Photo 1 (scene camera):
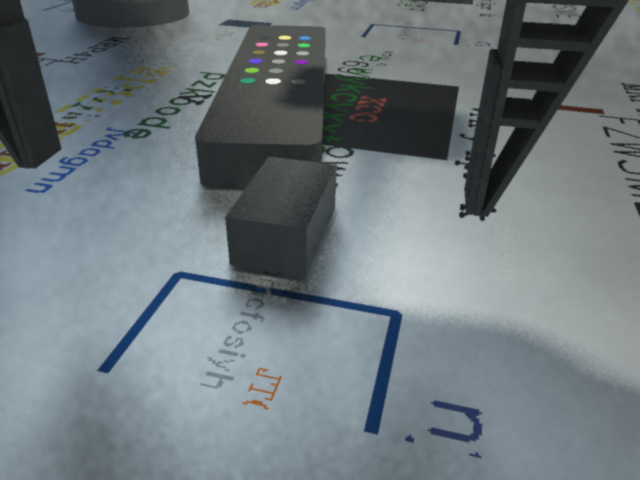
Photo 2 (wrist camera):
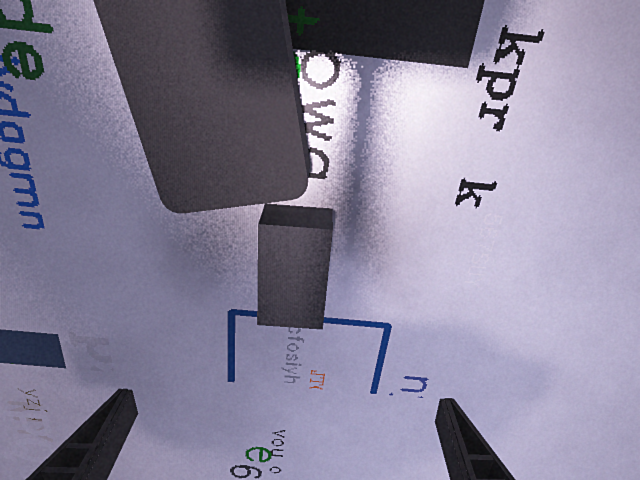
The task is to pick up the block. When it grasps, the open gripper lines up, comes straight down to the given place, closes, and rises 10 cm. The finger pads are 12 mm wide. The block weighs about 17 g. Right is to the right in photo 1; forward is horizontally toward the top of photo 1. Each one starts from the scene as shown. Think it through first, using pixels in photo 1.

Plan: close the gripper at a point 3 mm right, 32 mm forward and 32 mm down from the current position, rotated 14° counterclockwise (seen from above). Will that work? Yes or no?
Open fingertips: (106, 223) and (431, 217)
Their height above the table: 8 mm
Way in: clear.
The fingers overlap it by 9 mm from their tips.
Width at the pads: 28 mm
Once gripped, the pads press on it about 10° from head-on.
Weight: about 17 g
Center of mass: (286, 212), 4 mm horizontally from the middle of where it's gripped
The pads can hold that.
Answer: Yes

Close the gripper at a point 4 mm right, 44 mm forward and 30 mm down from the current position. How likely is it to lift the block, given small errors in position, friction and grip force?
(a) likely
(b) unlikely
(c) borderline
Open fingertips: (132, 182) and (433, 214)
Their height above the table: 10 mm
Way in: clear.
The fingers overlap it by 8 mm from their tips.
Width at the pads: 24 mm
Once gripped, the pads press on it head-on.
Weight: about 17 g
Center of mass: (286, 212), 6 mm horizontally from the middle of where it's gripped
The pads can hold that.
Answer: a

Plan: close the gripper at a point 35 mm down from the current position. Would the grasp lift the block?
Open fingertips: (79, 267) and (443, 314)
Their height above the table: 5 mm
Way in: clear.
Between the pads: nothing. They close 10 mm to the side of it.
Answer: No.
